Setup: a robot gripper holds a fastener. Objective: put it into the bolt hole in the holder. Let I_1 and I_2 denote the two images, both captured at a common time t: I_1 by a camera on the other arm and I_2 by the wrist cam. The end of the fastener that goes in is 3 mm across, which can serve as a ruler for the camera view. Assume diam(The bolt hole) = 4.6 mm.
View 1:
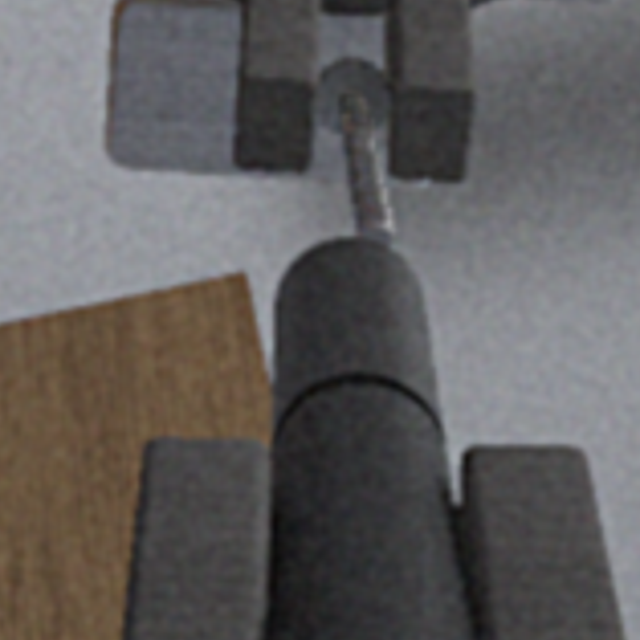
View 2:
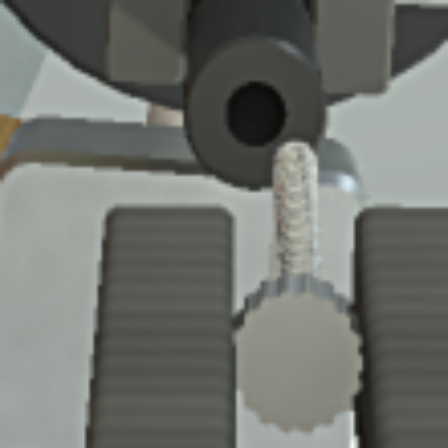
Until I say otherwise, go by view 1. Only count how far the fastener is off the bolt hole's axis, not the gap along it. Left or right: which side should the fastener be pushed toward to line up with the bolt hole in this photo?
left

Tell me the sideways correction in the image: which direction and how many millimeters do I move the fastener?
Left, 2 mm

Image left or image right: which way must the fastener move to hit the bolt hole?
Image left

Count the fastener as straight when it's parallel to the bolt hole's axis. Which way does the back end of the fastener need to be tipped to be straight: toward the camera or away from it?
The back end needs to be tipped away from the camera.

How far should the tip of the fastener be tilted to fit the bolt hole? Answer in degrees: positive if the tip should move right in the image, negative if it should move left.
-2°

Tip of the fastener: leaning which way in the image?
Right
